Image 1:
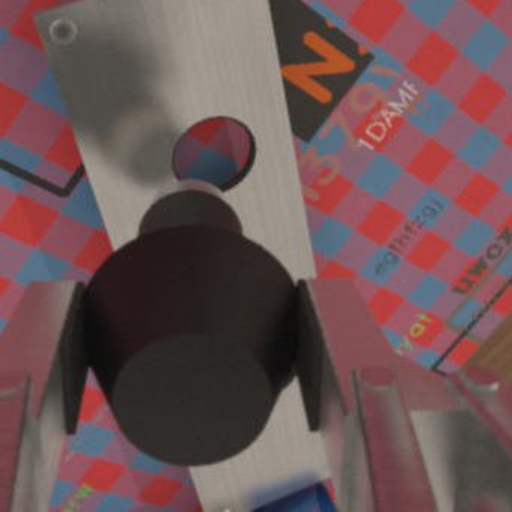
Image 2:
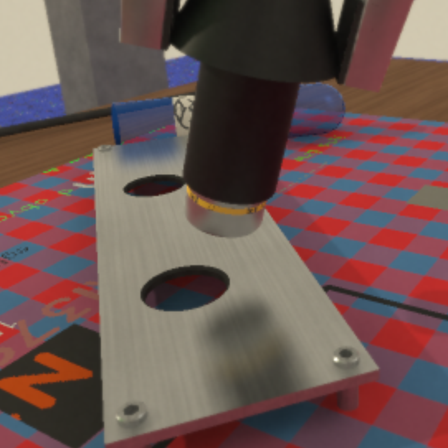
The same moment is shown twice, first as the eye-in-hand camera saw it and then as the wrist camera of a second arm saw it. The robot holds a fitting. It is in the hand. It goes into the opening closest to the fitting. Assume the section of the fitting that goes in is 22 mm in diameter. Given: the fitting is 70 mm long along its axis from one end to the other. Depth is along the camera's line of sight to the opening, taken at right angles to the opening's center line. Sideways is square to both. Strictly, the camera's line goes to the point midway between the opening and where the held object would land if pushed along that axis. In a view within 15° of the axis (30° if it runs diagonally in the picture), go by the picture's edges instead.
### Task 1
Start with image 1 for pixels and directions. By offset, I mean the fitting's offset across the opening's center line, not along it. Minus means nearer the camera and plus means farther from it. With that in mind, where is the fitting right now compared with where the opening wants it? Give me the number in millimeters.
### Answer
+1.4 mm
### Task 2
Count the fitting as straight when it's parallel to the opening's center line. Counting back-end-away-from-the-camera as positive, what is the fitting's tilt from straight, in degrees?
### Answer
-13 degrees
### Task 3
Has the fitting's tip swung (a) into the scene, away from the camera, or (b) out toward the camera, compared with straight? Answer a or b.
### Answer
a
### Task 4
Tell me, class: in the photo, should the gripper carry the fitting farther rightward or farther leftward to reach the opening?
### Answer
It should carry it farther rightward.
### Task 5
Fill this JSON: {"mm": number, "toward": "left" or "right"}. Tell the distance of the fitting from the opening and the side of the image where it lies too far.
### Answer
{"mm": 13.8, "toward": "left"}
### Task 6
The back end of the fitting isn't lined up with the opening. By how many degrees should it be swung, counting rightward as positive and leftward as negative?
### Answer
+10°
